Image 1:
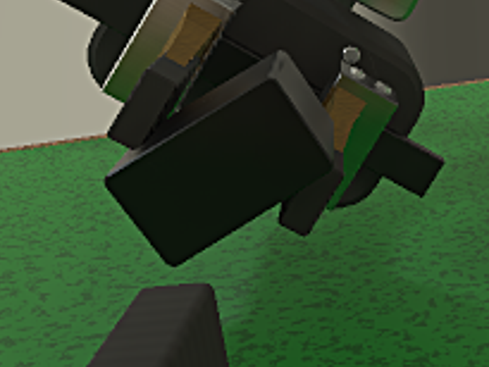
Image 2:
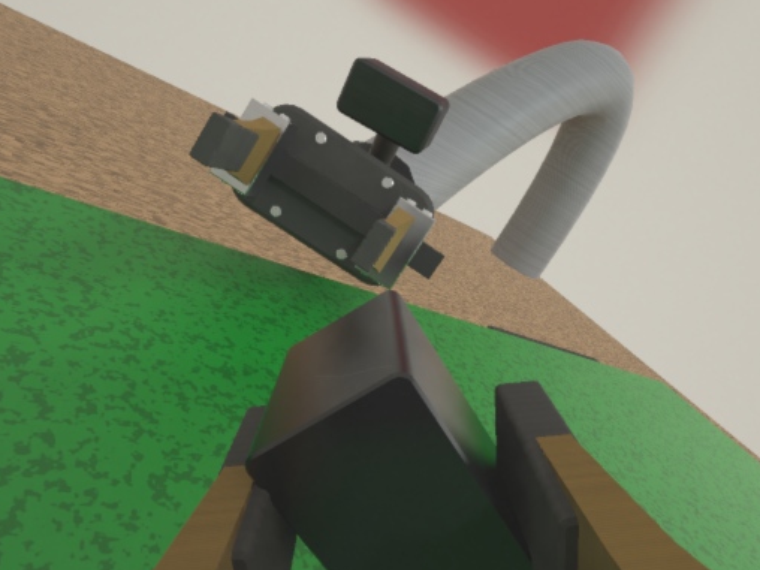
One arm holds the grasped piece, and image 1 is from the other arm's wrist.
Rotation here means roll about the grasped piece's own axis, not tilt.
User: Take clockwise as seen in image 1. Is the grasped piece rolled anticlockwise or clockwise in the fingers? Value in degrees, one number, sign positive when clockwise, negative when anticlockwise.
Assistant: 27

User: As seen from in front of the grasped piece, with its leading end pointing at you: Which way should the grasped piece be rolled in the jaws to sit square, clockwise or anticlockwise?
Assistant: anticlockwise

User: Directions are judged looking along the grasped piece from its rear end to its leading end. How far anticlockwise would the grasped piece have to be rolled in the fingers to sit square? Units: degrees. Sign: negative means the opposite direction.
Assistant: -27
